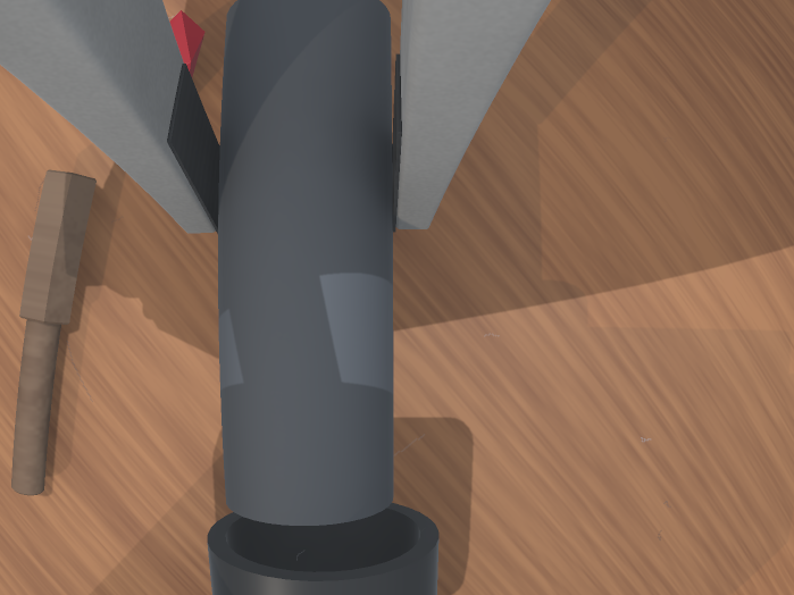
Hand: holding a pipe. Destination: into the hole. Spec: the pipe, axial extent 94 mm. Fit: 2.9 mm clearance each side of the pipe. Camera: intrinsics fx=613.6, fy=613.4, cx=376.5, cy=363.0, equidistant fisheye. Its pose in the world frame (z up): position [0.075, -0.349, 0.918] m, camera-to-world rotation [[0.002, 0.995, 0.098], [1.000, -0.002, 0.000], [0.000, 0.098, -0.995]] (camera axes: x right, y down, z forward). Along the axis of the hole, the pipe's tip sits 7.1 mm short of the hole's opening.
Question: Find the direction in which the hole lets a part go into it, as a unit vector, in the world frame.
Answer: [1.00, 0.00, 0.00]

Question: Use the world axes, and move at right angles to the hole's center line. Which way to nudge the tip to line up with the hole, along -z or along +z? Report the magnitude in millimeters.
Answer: 0.0 mm

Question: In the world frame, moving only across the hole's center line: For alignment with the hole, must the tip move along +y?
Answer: yes

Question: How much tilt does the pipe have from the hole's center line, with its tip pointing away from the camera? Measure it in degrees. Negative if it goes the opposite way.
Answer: -0.3

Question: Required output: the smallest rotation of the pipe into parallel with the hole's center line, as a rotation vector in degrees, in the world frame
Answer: [0, 0, 0]
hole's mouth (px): [322, 531]
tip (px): [309, 496]
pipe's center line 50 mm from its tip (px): [305, 230]
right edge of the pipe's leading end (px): [392, 494]
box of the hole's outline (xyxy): [226, 500, 420, 571]
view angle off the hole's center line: 68.7°
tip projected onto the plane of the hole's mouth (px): [310, 531]
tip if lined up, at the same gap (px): [321, 497]
